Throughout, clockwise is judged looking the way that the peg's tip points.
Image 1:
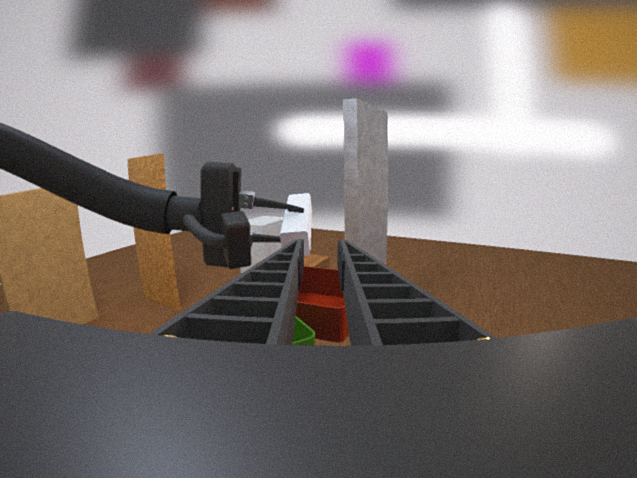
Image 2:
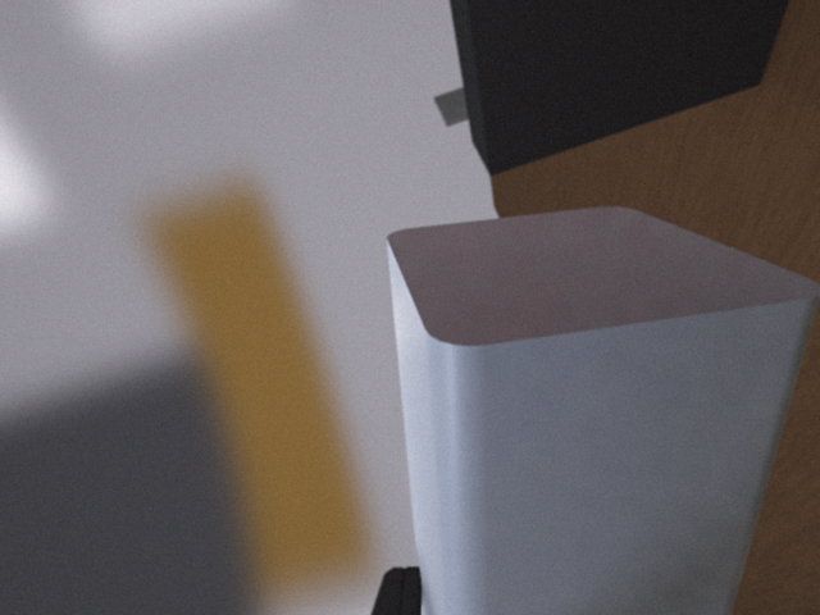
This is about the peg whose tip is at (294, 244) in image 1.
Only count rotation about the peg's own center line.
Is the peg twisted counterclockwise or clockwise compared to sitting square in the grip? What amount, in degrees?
Clockwise, 12°
